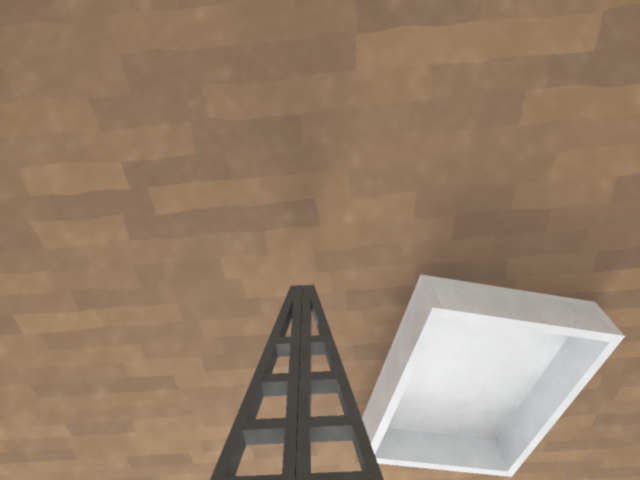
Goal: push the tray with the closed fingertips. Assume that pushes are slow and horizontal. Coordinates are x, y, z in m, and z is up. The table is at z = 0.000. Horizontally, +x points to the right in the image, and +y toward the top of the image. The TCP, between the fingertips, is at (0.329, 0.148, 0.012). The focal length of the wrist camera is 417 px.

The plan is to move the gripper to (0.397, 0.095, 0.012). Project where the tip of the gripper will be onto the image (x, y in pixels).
(450, 380)

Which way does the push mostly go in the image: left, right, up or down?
right

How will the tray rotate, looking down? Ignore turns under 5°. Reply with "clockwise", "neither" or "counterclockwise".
neither
